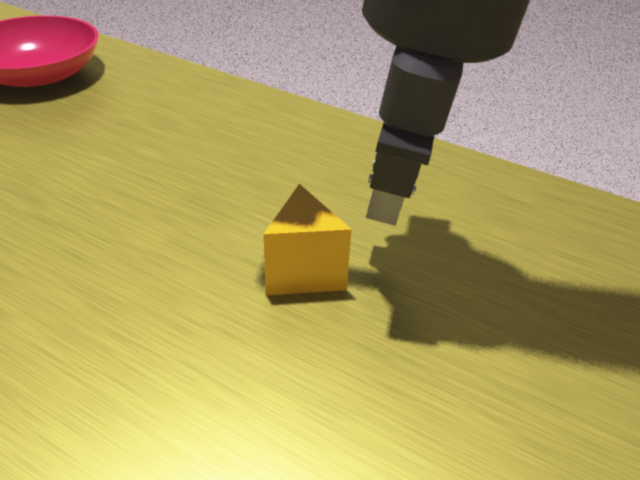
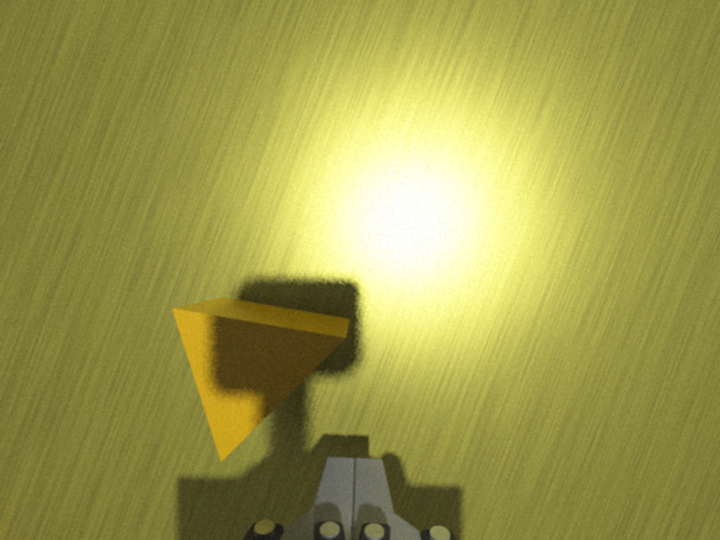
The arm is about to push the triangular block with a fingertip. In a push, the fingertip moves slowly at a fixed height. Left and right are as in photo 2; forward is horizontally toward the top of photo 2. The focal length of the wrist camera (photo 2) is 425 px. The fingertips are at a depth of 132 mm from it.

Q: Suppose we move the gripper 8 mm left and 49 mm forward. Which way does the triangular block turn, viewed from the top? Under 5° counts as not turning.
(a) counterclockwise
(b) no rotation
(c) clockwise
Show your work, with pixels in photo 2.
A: The push goes from [353, 483] to [327, 326].
In photo 2, it goes mostly up.
The center of mass is at [263, 353]. Projected to the push's height, it's at [258, 358].
The push's line passes right of the center of mass.
Pushing up, right of the center of mass, turns it counterclockwise.
Answer: a

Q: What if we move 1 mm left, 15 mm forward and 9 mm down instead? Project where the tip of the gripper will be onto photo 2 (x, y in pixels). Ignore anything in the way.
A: [351, 426]
